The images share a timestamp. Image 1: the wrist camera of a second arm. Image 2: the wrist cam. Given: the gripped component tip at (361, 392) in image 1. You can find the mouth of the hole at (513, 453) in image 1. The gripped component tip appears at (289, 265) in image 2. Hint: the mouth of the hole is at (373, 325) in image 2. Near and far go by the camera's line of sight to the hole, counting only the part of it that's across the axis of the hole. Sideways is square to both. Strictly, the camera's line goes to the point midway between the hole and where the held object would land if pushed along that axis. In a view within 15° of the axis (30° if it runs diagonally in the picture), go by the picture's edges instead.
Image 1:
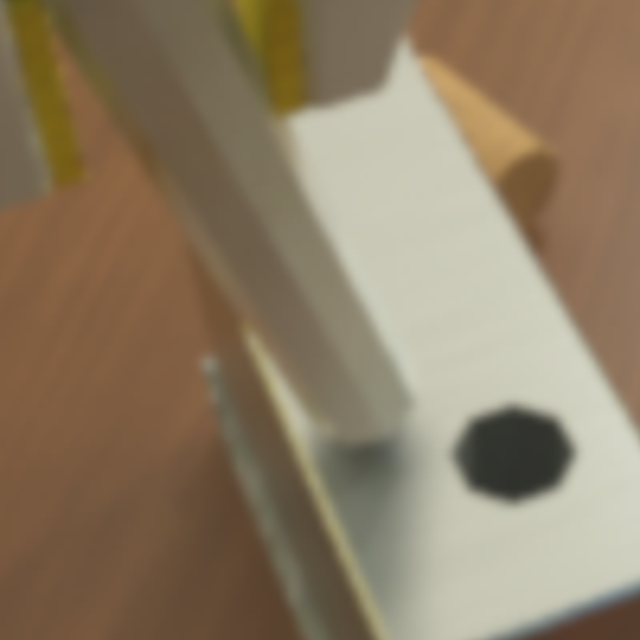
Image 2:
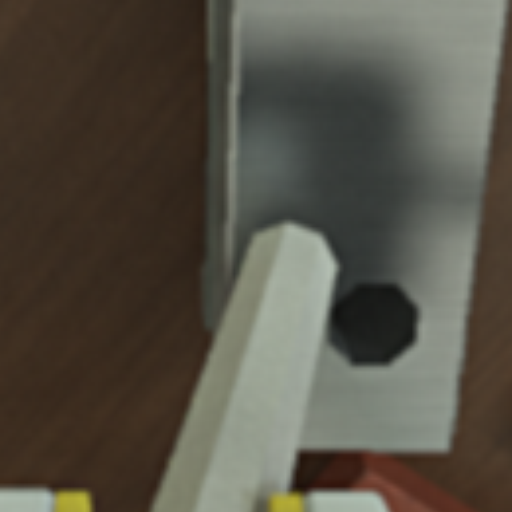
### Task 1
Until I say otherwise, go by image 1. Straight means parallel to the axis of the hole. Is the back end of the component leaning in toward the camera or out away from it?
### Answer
toward
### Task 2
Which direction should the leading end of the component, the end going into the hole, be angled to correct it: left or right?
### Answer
left
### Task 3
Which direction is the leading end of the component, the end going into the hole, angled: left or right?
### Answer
right
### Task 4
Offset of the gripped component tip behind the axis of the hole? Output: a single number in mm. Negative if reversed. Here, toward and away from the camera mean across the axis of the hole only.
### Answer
5.3
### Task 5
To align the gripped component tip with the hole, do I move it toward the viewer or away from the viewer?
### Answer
toward
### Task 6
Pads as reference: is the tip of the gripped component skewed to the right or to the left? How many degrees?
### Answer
right, 12.6 degrees
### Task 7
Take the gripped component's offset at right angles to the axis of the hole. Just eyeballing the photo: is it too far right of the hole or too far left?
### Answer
It's too far left.
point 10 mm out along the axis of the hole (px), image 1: (509, 381)
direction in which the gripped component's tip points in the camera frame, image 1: [0.14, 0.47, 0.87]
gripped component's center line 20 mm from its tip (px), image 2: (259, 365)
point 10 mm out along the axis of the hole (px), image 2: (388, 359)
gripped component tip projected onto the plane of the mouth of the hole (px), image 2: (286, 253)
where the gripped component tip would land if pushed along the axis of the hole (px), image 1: (366, 421)
